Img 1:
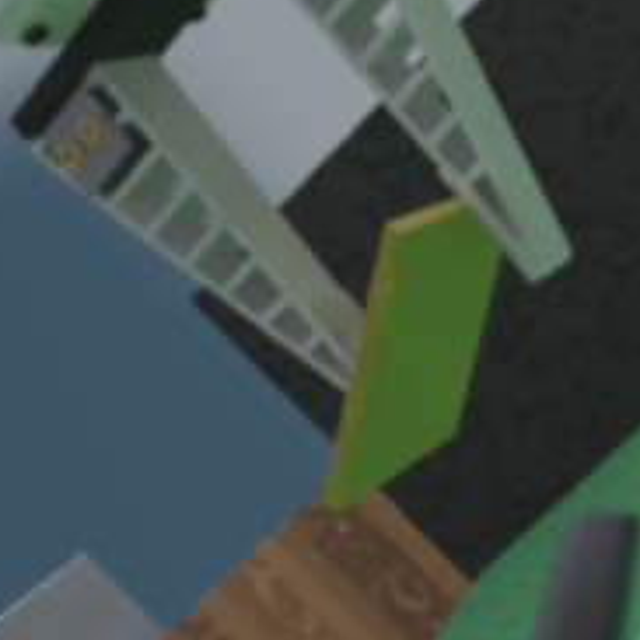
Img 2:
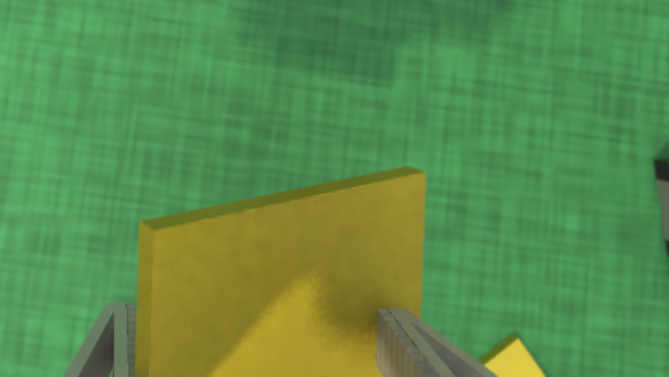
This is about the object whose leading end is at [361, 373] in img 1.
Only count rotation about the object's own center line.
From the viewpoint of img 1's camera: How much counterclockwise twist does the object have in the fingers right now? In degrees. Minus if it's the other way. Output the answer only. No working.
29
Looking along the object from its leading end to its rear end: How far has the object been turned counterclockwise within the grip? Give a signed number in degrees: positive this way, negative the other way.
29
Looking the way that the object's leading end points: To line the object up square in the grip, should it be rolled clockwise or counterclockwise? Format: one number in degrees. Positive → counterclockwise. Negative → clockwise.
29
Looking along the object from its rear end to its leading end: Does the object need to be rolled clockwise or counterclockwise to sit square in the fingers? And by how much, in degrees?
Counterclockwise, 29°
